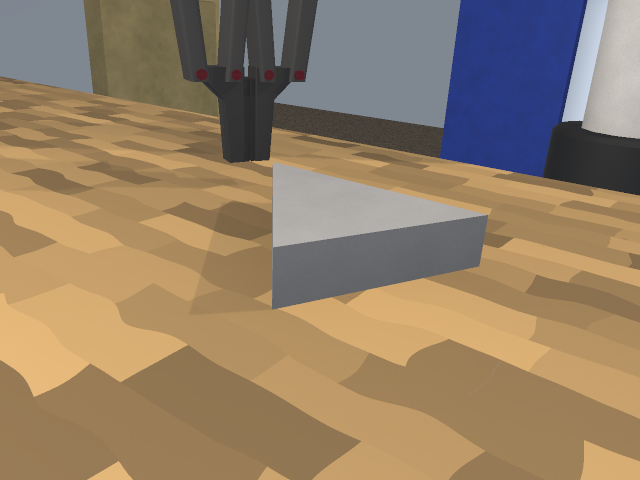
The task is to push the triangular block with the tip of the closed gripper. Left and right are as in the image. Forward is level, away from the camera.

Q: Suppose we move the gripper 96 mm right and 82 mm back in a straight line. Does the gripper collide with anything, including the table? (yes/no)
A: yes
